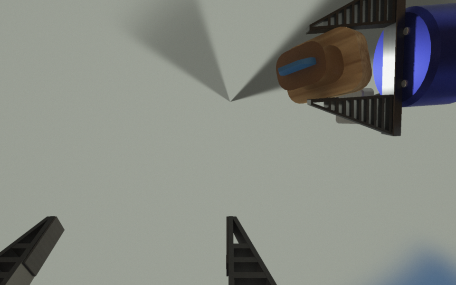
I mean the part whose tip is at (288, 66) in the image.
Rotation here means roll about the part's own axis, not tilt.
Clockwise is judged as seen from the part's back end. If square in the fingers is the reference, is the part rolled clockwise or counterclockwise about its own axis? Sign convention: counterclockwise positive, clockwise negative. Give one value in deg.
-10
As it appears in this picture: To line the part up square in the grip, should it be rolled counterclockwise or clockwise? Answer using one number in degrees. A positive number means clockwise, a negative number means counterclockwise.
10
